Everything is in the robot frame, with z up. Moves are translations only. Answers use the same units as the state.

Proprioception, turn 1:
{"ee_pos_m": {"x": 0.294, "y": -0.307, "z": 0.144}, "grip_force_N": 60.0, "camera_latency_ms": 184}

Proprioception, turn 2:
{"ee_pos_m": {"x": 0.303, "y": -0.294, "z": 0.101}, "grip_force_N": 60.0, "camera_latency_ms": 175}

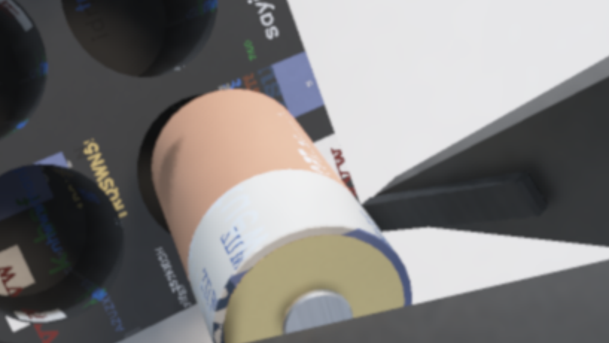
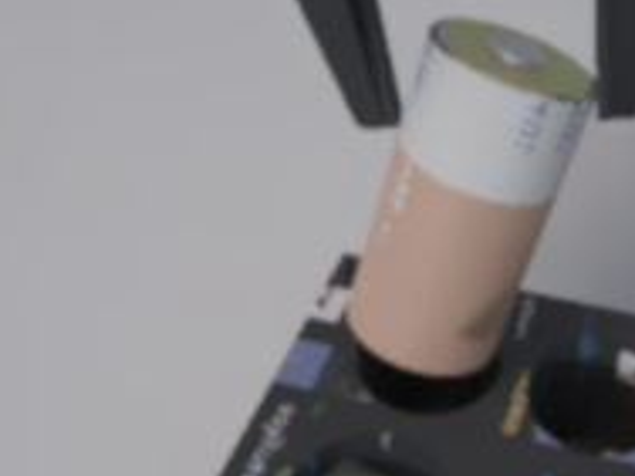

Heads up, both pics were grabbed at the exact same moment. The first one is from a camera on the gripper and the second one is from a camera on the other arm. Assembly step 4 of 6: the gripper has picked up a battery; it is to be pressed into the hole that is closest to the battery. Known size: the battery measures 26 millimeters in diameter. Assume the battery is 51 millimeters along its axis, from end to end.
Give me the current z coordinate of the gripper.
0.101 m
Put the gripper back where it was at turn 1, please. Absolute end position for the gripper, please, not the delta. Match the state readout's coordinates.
{"x": 0.294, "y": -0.307, "z": 0.144}
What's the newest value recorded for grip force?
60.0 N
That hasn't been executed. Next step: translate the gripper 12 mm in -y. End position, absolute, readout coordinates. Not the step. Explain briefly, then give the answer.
Now at {"x": 0.303, "y": -0.294, "z": 0.101}
Move by {"x": 0.000, "y": -0.012, "z": 0.000}
x: 0.303 + 0.000 = 0.303
y: -0.294 - 0.012 = -0.306
z: 0.101 + 0.000 = 0.101
Answer: {"x": 0.303, "y": -0.306, "z": 0.101}
